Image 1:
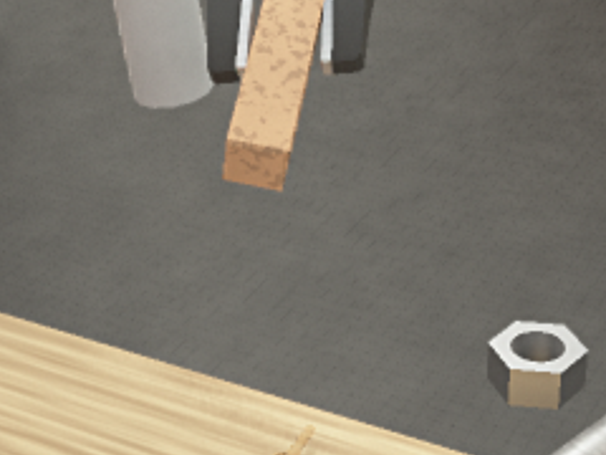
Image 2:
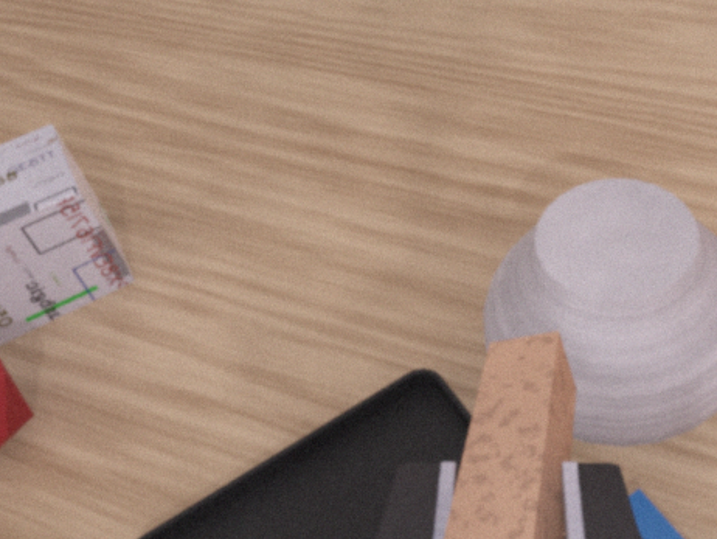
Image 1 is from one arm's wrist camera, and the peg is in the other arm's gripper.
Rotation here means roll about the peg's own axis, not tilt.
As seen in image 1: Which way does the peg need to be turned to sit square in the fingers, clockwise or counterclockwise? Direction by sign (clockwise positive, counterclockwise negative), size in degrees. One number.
-16
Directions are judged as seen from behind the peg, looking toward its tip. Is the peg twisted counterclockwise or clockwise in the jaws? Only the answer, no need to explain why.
Counterclockwise
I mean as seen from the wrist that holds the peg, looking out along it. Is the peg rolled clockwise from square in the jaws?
No
